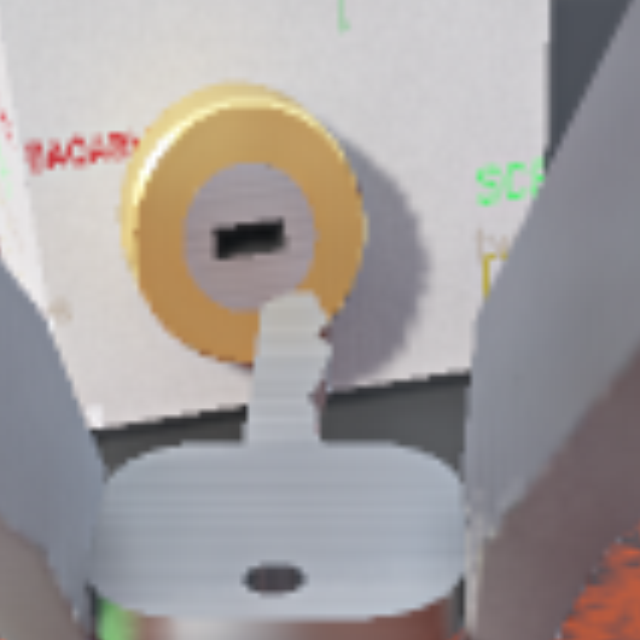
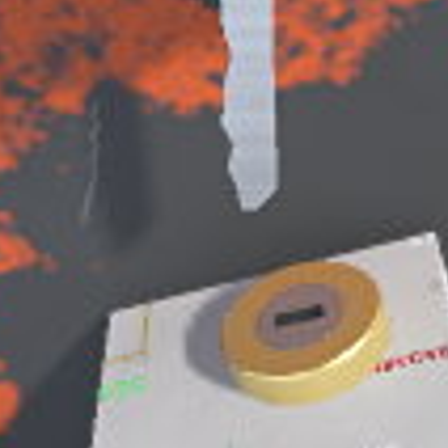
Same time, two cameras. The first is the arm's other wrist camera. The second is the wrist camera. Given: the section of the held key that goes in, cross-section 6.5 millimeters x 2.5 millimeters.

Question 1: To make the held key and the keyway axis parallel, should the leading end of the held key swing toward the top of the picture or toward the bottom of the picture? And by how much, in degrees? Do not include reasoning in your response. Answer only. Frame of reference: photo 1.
Down, 1°

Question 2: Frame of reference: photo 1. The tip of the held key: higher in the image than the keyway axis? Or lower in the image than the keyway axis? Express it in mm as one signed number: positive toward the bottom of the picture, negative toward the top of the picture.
-1.0

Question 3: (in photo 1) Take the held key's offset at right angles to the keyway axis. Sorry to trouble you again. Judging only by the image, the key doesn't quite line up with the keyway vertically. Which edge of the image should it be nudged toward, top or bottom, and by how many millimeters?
Bottom, 1.0 mm

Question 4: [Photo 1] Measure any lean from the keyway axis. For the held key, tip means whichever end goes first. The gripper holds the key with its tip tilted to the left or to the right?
The tip is tilted to the right.

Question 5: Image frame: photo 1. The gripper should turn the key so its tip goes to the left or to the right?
So the tip goes to the left.
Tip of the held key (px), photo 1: [303, 307]
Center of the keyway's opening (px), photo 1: [249, 239]
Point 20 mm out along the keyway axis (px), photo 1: [303, 319]
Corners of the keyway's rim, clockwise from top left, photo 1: [212, 228], [284, 218], [286, 250], [215, 260]
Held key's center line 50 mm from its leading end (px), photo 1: [274, 612]
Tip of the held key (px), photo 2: [250, 202]
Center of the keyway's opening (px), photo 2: [299, 315]
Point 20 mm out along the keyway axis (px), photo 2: [251, 198]
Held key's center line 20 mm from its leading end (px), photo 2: [243, 52]
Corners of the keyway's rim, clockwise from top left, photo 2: [275, 314], [323, 303], [324, 316], [275, 328]
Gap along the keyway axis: 20.1 mm
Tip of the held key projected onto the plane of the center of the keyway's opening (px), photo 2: [299, 321]
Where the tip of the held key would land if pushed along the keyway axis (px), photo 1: [248, 227]
